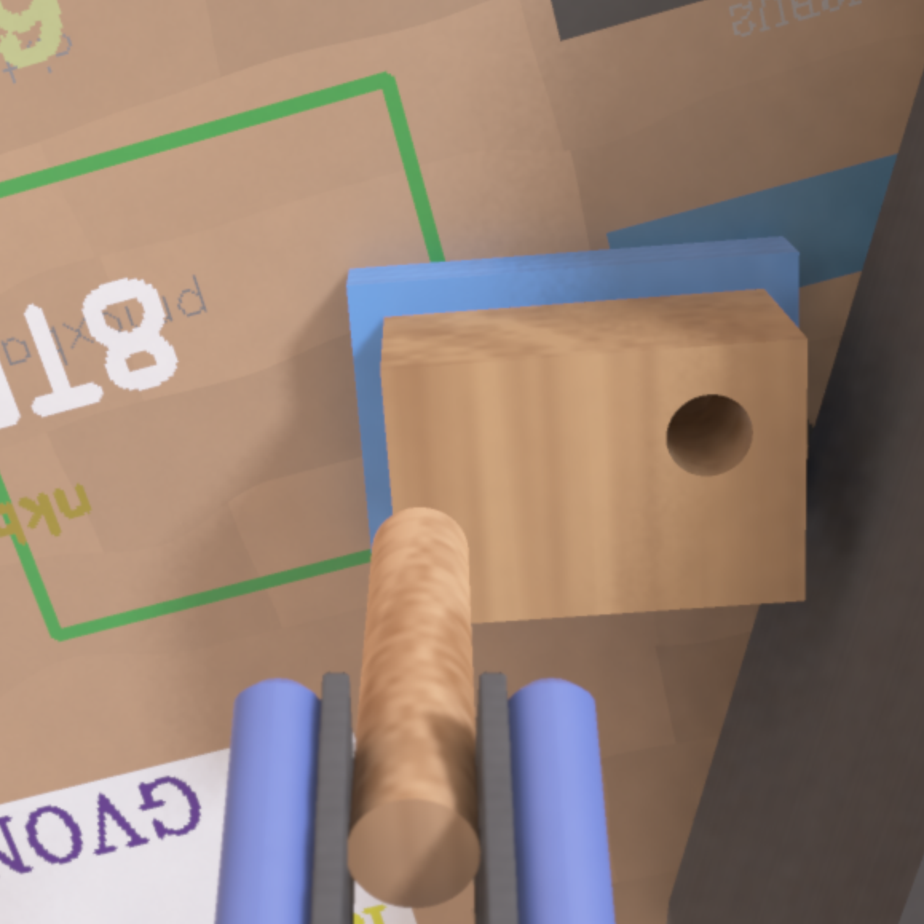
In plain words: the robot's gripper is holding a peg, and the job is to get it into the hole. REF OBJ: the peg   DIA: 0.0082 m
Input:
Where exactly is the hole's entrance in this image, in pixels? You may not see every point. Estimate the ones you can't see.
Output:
(709, 435)

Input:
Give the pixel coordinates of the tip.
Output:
(420, 551)

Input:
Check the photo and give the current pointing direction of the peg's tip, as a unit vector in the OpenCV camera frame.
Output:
[0.02, -0.40, 0.92]

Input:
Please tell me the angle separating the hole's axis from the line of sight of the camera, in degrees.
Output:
22

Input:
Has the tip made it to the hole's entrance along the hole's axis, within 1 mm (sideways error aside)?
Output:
no

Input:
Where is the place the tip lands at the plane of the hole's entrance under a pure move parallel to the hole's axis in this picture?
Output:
(419, 433)

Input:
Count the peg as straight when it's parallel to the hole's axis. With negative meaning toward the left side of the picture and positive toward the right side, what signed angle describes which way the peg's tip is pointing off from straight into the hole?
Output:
+2°

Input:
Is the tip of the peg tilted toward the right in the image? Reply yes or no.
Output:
yes

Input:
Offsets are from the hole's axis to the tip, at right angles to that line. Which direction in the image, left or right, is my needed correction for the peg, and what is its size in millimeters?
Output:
Right, 29 mm

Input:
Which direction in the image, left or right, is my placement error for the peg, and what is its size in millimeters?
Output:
Left, 29 mm

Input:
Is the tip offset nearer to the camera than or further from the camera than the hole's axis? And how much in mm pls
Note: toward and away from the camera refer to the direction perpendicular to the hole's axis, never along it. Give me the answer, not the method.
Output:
9 mm nearer

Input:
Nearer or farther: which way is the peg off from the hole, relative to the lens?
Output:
Nearer

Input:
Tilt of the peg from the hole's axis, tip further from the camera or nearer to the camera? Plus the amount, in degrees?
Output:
3 degrees nearer

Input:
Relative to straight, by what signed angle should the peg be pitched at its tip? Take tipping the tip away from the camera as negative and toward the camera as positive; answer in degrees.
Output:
-3°
